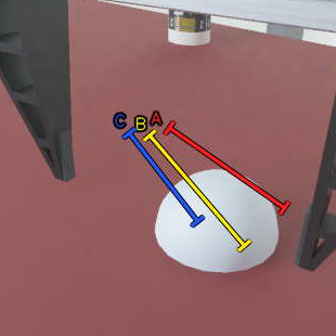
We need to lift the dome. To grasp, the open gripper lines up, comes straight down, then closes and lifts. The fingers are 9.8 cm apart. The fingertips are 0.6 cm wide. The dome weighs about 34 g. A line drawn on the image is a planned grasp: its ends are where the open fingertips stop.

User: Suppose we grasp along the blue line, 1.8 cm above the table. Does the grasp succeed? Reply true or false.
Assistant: false
